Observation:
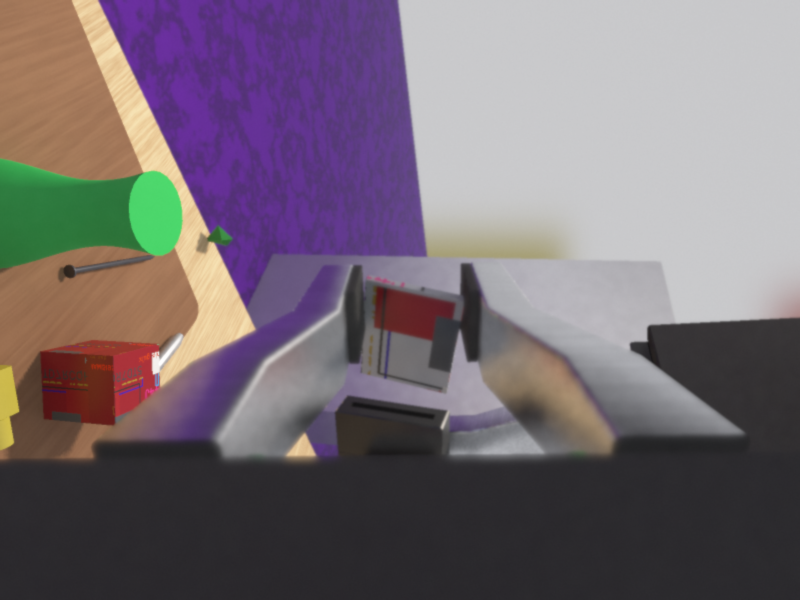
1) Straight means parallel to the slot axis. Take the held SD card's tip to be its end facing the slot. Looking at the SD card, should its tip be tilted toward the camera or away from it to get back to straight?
toward
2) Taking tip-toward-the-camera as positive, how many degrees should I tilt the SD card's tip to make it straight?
16.6 degrees
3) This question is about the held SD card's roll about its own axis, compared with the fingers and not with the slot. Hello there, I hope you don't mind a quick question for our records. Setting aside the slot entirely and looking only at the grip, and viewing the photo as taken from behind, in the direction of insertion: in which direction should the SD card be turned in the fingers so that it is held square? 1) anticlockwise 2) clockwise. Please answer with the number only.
1
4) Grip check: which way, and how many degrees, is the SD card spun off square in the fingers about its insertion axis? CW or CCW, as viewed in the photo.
CW 13.9°
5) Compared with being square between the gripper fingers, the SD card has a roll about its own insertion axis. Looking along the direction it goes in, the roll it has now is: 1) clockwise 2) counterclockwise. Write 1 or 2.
1
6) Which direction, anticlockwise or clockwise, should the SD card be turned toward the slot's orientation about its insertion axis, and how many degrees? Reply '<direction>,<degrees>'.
clockwise,3.6
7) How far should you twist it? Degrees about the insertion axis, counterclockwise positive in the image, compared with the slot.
-3.6
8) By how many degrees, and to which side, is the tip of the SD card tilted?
5.6° to the left
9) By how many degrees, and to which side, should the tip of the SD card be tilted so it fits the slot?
5.6° to the right
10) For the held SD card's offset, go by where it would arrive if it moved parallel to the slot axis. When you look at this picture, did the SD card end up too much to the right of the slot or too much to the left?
right
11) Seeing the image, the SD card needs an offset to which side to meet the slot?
The left
